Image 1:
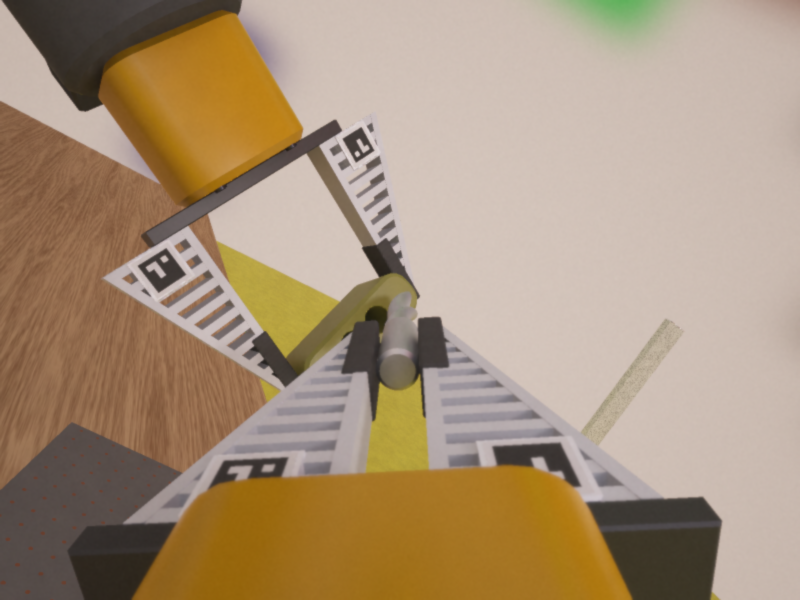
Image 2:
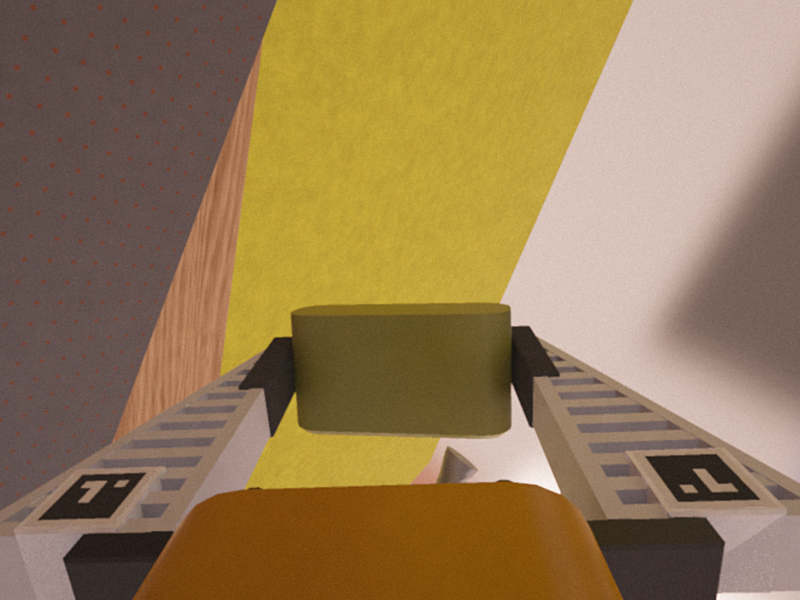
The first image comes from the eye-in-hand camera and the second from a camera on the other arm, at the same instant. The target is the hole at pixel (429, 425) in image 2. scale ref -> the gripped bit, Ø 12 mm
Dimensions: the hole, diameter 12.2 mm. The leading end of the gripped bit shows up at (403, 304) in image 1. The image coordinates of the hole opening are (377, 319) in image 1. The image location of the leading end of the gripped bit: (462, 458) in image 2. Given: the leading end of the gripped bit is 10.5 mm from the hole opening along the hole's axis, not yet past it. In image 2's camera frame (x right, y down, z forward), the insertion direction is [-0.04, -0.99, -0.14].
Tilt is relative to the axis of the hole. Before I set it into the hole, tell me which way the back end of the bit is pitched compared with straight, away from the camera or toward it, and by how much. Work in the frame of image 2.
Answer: Toward the camera by 5°
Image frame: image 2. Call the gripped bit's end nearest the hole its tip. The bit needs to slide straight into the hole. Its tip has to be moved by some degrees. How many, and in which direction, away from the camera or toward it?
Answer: 5 degrees, toward the camera.
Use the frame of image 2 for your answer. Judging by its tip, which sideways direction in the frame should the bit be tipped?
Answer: Left
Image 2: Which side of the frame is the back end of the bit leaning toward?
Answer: Left
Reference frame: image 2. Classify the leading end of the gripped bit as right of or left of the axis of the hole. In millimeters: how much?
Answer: 9 mm right
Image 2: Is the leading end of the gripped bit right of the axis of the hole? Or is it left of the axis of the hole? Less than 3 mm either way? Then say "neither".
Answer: right
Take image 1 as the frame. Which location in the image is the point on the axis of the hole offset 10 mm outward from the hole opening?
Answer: (387, 317)
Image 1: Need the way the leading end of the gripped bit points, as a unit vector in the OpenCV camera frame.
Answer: [0.03, -0.21, 0.98]
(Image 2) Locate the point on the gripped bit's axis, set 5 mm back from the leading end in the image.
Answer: (453, 471)
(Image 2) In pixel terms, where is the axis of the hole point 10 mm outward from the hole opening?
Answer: (430, 456)
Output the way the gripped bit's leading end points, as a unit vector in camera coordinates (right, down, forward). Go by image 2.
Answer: [0.52, -0.85, -0.10]
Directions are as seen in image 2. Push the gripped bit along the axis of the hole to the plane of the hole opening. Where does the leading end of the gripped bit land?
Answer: (461, 424)
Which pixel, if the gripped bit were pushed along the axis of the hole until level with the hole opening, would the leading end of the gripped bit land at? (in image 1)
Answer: (392, 306)
